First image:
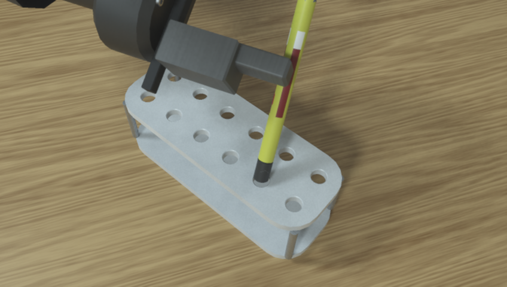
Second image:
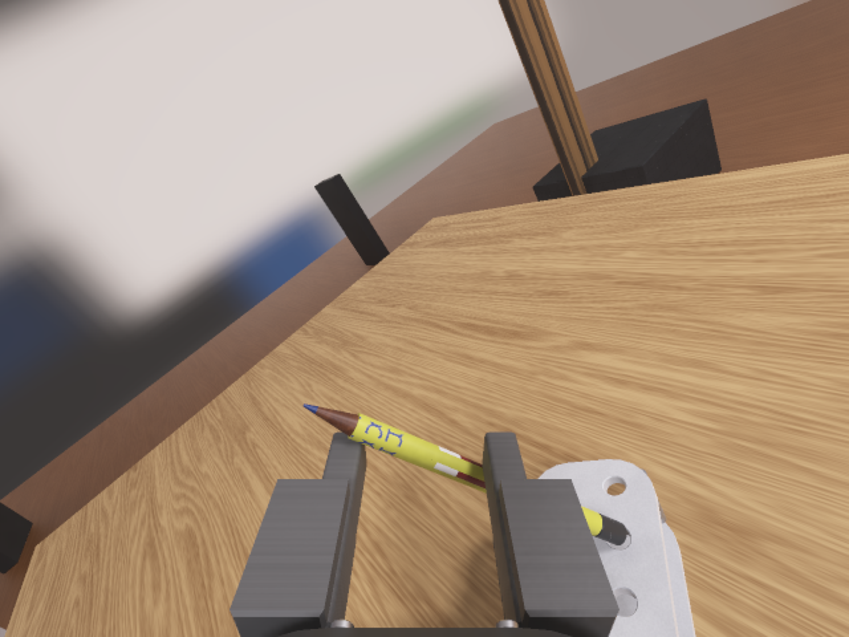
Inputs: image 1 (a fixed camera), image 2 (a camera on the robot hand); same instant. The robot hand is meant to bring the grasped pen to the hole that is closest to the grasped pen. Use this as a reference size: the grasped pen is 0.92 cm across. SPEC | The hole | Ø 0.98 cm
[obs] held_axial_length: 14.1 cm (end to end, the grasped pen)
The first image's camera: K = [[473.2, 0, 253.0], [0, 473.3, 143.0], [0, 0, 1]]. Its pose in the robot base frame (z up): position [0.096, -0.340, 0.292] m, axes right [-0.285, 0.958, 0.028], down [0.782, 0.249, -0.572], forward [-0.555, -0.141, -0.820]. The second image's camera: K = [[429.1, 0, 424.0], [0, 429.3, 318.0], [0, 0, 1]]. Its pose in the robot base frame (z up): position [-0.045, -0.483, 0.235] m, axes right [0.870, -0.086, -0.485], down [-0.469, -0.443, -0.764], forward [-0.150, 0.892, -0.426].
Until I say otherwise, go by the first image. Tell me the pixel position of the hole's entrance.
(261, 179)

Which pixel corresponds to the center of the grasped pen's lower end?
(260, 179)

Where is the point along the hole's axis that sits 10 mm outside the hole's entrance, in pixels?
(262, 170)

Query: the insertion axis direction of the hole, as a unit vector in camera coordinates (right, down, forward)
[-0.03, 0.57, 0.82]

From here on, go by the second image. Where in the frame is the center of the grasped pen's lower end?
(619, 534)

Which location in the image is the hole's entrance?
(618, 537)

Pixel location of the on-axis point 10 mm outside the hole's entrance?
(610, 524)

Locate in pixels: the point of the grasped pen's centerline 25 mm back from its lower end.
(573, 515)

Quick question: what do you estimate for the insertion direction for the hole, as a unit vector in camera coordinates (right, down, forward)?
[0.49, 0.76, 0.43]

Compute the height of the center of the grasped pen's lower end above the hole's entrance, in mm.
2.0

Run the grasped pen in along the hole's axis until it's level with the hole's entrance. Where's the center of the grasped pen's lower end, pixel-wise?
(621, 536)

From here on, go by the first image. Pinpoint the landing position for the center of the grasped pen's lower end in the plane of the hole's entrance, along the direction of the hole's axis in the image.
(260, 181)

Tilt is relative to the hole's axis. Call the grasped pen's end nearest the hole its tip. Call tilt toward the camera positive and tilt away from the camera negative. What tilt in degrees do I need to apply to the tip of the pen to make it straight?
-30.0°

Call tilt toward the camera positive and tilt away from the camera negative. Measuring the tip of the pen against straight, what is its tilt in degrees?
+30.0°

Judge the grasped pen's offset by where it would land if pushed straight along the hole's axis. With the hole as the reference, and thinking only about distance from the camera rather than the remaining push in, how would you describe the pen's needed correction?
Further from the camera

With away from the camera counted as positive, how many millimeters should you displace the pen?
1.2 mm

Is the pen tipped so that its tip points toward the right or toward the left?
Its tip points toward the left.

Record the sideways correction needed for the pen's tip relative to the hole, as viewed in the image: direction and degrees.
Right, 8.8°

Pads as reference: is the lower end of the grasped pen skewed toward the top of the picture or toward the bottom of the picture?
Down
